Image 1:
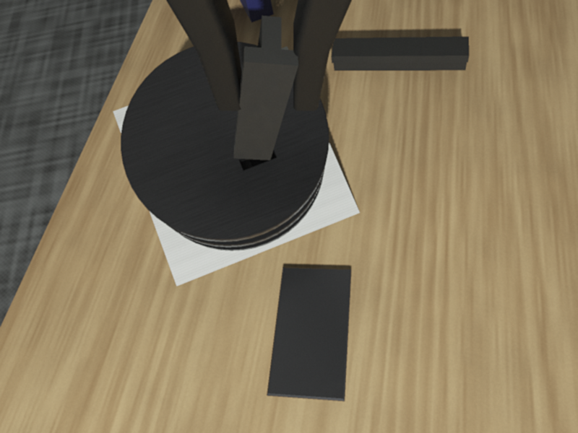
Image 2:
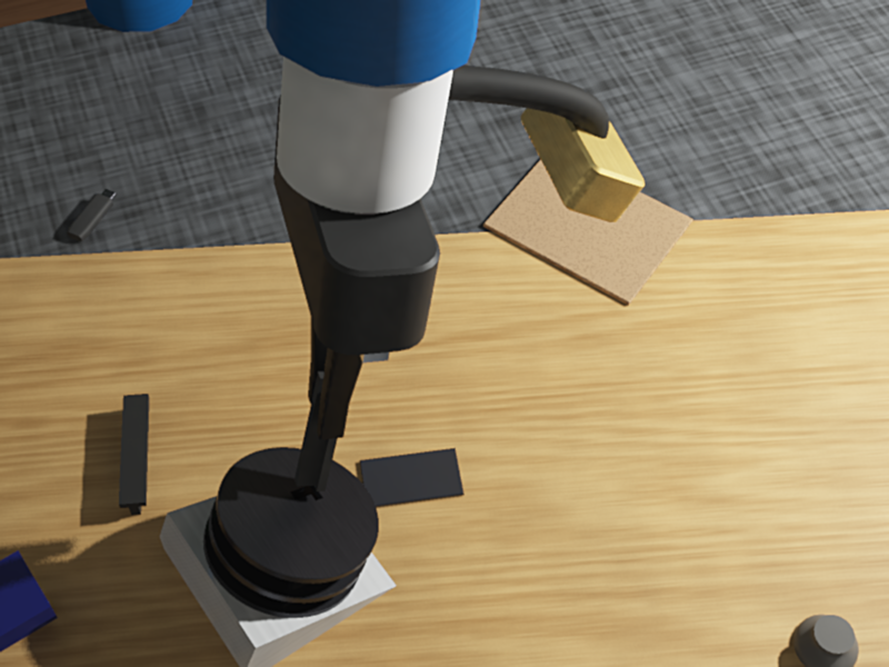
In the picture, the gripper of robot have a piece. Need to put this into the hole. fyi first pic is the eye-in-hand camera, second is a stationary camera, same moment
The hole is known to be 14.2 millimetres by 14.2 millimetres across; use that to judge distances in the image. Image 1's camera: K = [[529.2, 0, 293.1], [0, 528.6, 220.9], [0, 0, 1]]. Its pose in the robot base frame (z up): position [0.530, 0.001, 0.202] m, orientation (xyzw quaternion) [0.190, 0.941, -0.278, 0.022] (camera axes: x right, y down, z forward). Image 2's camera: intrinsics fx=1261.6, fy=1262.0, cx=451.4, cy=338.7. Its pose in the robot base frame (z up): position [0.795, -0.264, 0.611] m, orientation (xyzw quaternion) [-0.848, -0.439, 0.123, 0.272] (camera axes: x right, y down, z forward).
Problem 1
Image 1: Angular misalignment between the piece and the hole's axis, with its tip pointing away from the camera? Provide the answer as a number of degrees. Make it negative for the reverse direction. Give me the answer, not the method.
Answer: -2

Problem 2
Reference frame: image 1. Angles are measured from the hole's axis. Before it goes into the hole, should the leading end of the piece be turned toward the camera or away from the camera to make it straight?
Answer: away

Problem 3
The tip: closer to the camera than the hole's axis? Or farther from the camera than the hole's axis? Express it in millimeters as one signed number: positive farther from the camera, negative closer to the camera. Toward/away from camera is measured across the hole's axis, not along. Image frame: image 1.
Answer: 0

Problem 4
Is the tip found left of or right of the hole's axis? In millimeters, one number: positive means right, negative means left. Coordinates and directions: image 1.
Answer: 0

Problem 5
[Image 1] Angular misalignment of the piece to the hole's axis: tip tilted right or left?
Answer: Left

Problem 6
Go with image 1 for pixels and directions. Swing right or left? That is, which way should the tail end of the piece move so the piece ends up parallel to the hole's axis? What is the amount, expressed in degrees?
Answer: 9° left

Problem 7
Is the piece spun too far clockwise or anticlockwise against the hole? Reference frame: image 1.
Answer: clockwise

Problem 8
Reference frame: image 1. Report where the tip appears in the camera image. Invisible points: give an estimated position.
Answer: (252, 142)

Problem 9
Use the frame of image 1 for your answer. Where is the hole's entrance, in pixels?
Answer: (253, 148)

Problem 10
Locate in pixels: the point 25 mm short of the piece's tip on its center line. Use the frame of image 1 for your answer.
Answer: (257, 113)

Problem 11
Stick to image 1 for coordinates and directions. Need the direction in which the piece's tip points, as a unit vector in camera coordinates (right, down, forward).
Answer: [-0.15, 0.24, 0.96]

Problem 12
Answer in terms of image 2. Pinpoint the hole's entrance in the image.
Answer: (304, 491)

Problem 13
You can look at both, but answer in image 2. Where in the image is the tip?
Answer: (308, 482)

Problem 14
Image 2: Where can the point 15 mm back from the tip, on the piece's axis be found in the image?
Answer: (313, 459)

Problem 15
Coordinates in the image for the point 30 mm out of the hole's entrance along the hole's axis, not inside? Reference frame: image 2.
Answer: (320, 453)

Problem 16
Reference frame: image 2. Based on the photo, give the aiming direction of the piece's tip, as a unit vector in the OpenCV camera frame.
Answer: [-0.23, 0.80, 0.55]

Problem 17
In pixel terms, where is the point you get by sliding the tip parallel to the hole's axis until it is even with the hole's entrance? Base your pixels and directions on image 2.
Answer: (304, 491)

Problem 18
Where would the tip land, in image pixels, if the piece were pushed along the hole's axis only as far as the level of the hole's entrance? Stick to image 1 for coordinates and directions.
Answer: (253, 148)

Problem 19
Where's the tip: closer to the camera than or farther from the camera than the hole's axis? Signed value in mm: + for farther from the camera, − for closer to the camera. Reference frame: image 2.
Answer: 0

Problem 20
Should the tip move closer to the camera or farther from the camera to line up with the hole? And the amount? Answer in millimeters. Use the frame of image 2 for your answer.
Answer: 0 mm

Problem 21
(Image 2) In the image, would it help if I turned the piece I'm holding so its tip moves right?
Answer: No
